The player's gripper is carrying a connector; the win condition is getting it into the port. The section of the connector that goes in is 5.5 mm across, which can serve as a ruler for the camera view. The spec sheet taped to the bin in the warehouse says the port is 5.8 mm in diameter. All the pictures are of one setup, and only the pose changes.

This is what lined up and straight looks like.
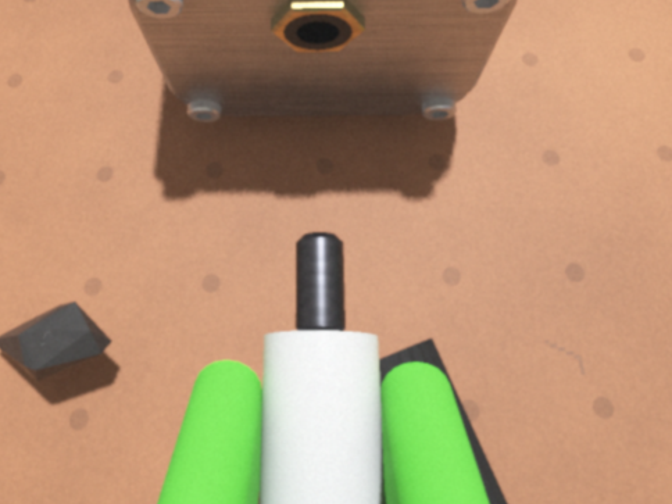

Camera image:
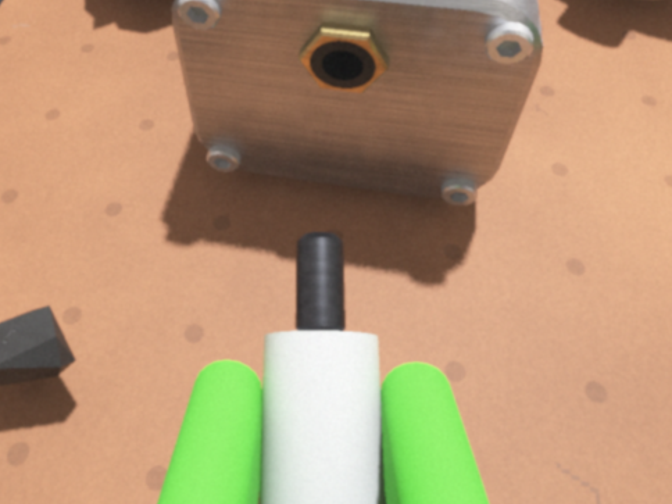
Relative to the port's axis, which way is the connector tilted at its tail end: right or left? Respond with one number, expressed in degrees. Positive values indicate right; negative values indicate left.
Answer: +10

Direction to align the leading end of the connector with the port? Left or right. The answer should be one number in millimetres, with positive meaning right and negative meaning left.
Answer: -0.9
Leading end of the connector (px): [319, 235]
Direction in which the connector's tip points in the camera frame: [0.01, -0.91, 0.42]

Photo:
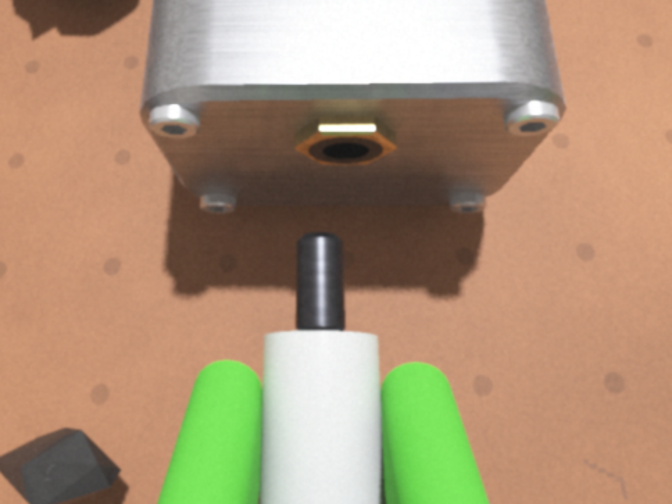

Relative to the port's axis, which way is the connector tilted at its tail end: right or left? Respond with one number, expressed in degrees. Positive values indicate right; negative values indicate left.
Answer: 0

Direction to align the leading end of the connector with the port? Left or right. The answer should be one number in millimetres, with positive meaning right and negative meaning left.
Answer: +3.3
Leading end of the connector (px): [319, 235]
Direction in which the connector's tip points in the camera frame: [0.01, -0.91, 0.42]

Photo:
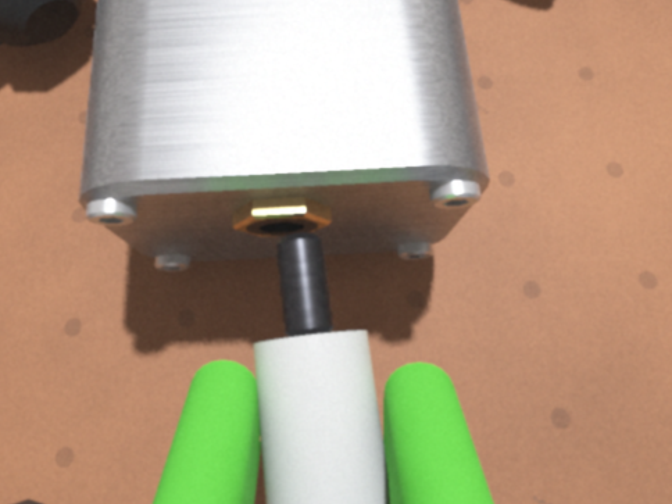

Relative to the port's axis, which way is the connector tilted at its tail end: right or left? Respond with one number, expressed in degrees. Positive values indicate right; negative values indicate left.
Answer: +4

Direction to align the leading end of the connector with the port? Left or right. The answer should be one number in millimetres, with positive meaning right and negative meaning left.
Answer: -1.9
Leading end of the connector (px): [298, 236]
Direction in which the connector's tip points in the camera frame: [-0.11, -0.92, 0.38]

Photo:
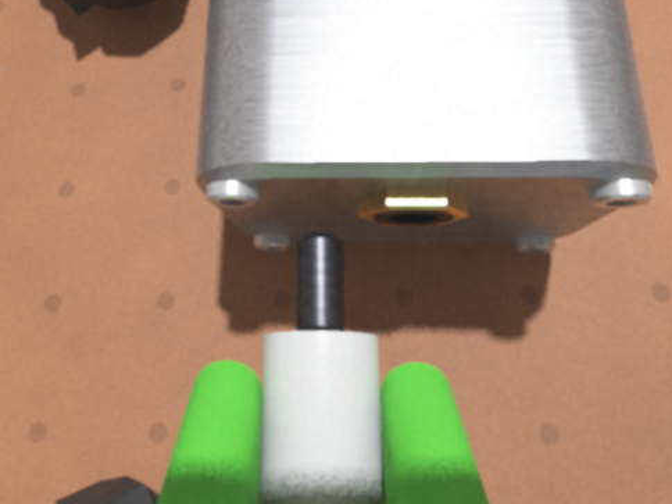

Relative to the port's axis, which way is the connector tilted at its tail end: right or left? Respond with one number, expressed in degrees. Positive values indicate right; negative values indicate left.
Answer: +1

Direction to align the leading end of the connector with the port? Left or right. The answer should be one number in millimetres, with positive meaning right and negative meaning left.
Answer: +10.8
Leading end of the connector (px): [319, 235]
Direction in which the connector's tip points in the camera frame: [0.01, -0.91, 0.42]

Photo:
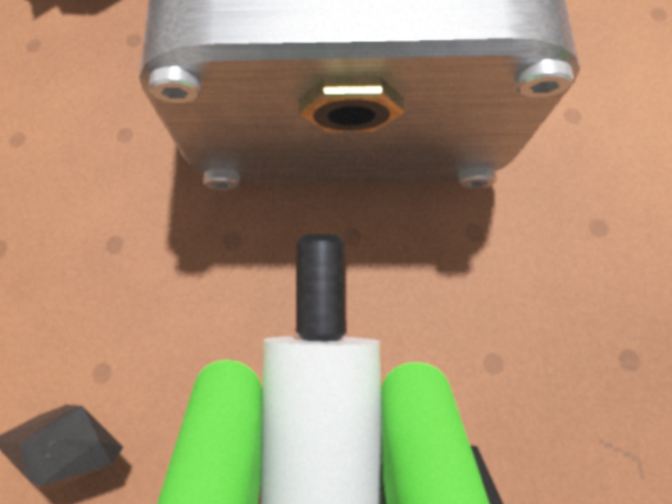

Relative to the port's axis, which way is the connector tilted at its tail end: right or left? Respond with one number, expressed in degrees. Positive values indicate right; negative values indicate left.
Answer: -1

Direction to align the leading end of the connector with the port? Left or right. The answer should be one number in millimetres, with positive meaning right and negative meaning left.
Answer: +3.8
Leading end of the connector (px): [320, 235]
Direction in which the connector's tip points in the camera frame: [0.01, -0.96, 0.28]

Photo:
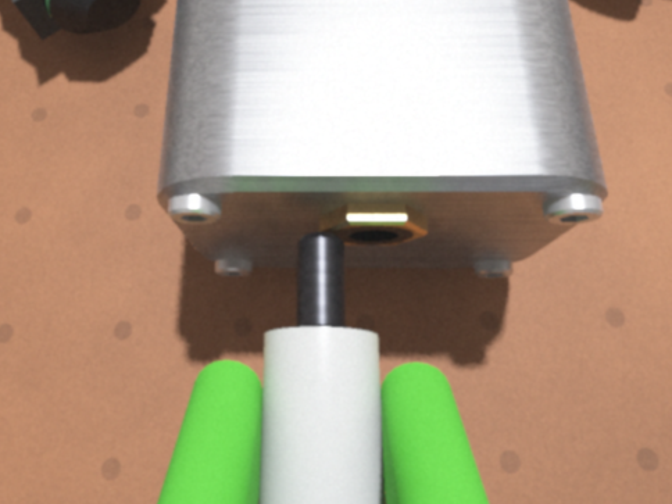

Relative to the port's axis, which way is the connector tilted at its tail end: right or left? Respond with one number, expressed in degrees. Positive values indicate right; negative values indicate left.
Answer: 0

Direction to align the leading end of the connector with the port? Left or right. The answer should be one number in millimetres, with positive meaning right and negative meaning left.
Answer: +6.2
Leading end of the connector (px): [320, 236]
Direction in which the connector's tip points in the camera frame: [0.02, -0.89, 0.46]

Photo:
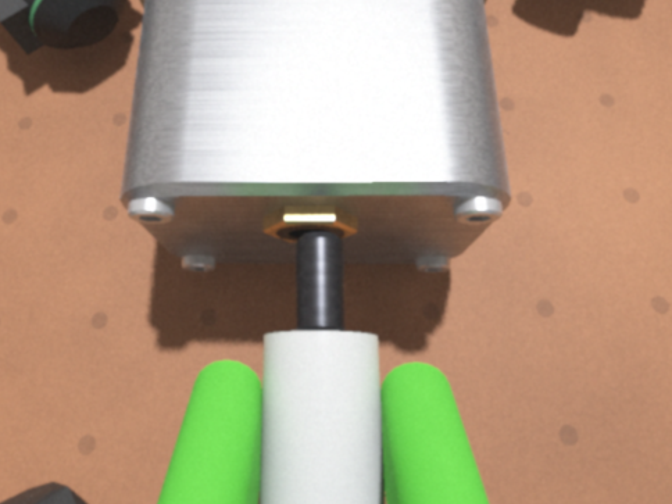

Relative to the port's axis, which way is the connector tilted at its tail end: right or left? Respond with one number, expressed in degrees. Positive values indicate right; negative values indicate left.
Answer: 0

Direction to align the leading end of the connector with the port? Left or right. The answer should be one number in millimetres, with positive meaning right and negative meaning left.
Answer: -1.2
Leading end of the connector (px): [319, 235]
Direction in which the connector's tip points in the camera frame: [0.01, -0.91, 0.42]
